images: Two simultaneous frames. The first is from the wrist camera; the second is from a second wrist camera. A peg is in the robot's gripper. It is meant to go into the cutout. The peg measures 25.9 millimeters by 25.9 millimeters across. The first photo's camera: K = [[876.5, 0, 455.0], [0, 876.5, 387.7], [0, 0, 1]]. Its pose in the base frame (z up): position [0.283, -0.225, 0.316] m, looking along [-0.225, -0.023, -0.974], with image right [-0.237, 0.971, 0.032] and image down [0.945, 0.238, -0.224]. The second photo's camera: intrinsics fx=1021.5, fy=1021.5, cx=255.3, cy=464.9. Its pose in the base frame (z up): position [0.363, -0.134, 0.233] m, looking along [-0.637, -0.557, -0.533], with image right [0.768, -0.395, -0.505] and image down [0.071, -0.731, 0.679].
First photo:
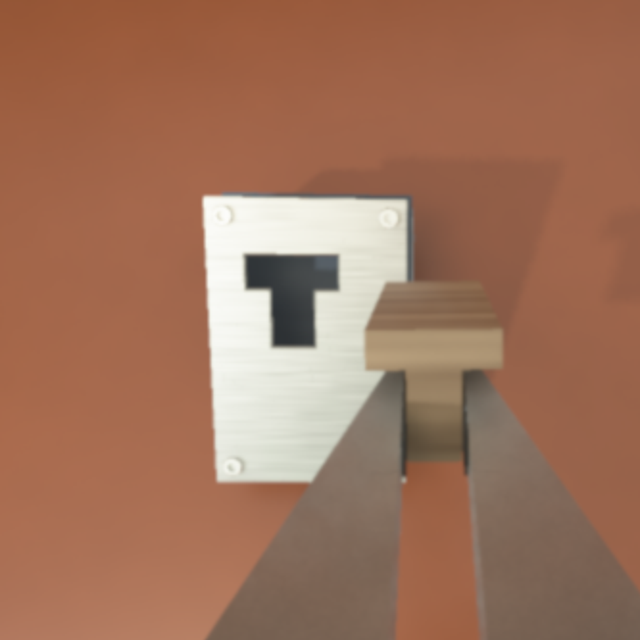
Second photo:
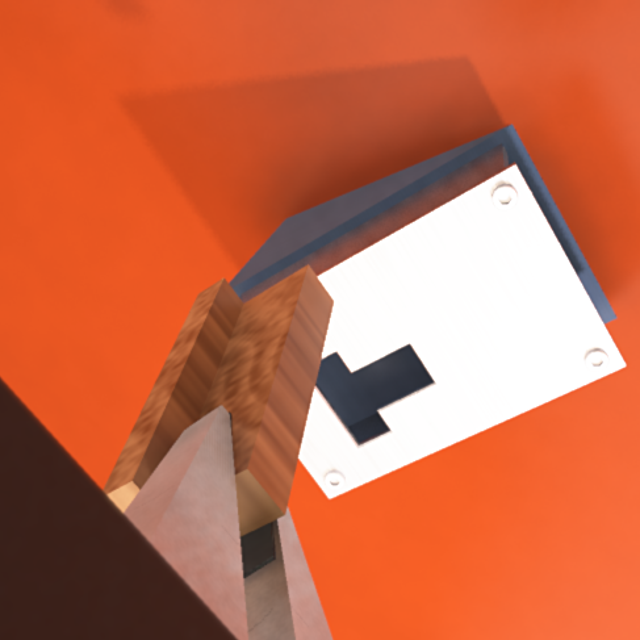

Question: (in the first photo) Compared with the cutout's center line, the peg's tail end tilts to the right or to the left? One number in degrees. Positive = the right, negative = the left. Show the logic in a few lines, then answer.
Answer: Leading end at (433, 327)
50 mm back along its center line: (433, 364)
If it were straight, that would be at (433, 364)
The difference has a component of 0.0 px to the right
At about 4.46 px/mm, that's 0.0 / 4.46 = 0.0 mm
Its tail end leans asin(0.0 / 50) = 0° that way
=> 0

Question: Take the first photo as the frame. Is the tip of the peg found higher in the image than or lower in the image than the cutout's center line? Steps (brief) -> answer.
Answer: Leading end at (433, 327), cutout at (292, 301)
Gap along the axis ≈ 33.1 mm
Pushed straight in, it lands at (433, 310)
Its miss has a component of 9.4 px toward the bottom of the picture
Scale that way ≈ 3.15 px/mm
Offset = 9.4 / 3.15 = 3.0 mm
=> lower

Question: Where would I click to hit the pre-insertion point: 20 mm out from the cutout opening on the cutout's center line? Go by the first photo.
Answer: (281, 310)

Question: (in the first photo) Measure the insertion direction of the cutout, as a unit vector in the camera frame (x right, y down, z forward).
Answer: [-0.03, -0.23, 0.97]

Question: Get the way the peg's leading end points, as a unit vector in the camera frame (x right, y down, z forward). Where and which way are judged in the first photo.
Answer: [-0.03, -0.23, 0.97]

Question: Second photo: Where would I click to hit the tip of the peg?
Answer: (275, 310)

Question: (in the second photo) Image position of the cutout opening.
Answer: (375, 387)

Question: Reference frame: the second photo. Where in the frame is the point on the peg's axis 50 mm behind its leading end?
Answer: (237, 425)

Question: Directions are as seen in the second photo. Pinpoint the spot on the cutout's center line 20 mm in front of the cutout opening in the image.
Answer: (370, 426)

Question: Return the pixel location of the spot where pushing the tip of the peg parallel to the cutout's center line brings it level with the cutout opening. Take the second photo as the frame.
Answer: (294, 253)
